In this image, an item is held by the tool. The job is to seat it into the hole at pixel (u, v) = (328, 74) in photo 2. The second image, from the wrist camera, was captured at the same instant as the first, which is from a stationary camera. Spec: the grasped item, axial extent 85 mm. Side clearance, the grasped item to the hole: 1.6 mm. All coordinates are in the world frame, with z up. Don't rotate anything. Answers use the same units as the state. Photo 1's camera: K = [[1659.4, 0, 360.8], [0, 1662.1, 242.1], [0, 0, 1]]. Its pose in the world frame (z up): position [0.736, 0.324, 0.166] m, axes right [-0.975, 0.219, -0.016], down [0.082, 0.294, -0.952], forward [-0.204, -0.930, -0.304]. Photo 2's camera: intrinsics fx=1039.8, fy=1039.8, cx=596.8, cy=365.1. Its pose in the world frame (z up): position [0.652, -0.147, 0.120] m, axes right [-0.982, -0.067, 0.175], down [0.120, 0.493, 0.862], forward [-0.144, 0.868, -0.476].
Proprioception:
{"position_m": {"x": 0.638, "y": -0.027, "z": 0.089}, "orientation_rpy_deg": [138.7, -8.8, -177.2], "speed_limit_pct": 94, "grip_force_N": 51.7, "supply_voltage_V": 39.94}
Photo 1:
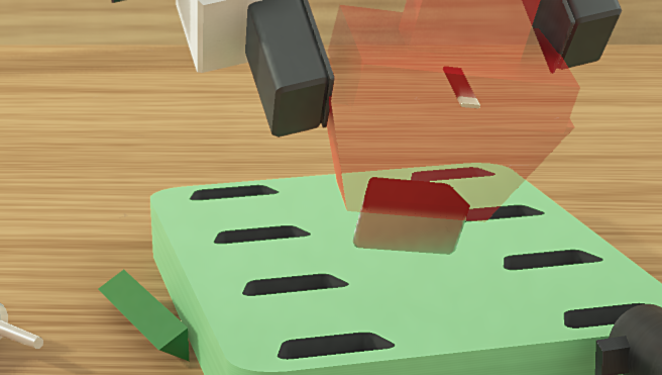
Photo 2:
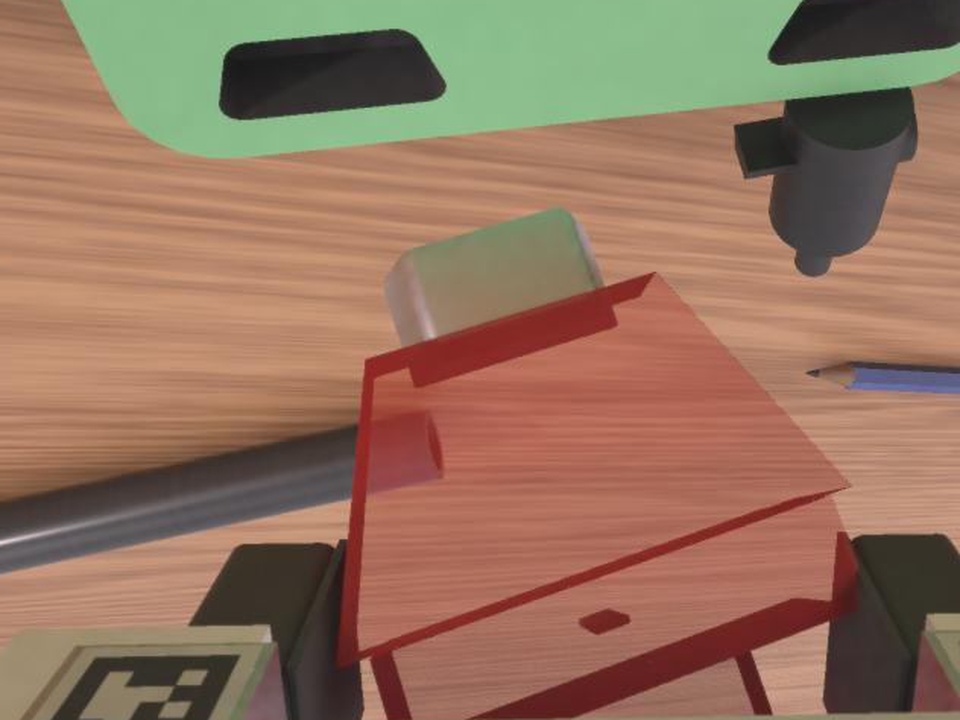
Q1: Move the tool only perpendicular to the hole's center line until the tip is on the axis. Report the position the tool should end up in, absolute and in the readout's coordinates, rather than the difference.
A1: {"x": 0.654, "y": -0.030, "z": 0.089}
